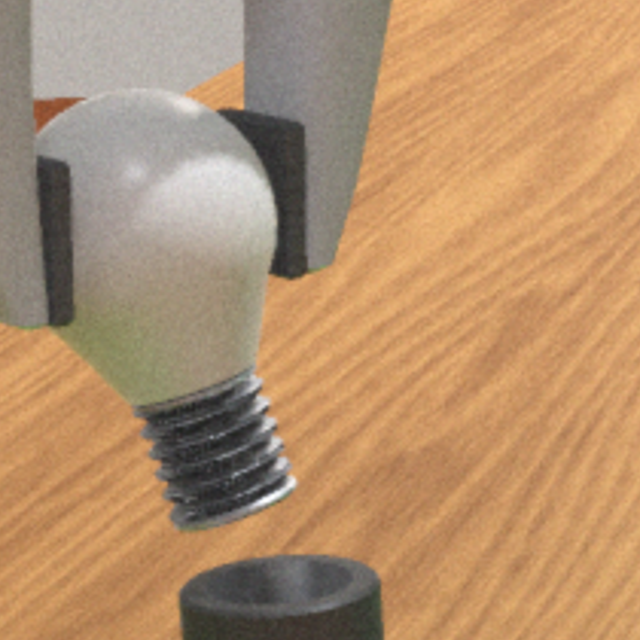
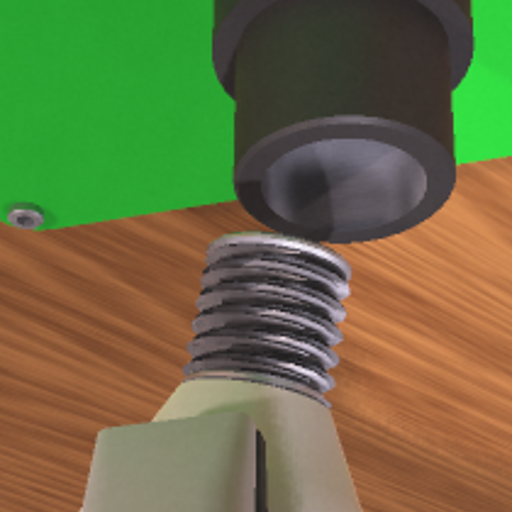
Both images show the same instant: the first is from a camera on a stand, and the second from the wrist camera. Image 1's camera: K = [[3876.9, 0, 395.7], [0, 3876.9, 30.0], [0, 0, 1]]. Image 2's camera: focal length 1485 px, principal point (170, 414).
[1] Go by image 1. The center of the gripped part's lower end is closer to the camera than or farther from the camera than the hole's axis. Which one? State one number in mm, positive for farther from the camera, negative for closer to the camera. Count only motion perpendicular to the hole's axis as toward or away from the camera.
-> 4.0
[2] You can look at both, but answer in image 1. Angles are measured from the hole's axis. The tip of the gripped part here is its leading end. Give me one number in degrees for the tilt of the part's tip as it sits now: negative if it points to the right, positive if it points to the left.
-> -14°
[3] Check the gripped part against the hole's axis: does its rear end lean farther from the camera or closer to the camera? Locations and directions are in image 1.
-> Farther
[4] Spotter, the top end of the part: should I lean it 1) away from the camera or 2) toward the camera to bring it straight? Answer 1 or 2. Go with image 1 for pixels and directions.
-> 2
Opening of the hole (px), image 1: (278, 582)
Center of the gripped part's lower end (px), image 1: (236, 508)
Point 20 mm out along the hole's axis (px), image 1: (261, 358)
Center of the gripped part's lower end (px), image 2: (280, 257)
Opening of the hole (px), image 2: (343, 187)
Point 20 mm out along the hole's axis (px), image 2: (347, 413)
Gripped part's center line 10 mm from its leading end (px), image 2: (258, 378)
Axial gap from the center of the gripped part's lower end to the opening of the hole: 5.8 mm
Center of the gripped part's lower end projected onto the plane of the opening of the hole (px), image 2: (280, 195)
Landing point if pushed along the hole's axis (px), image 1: (241, 572)
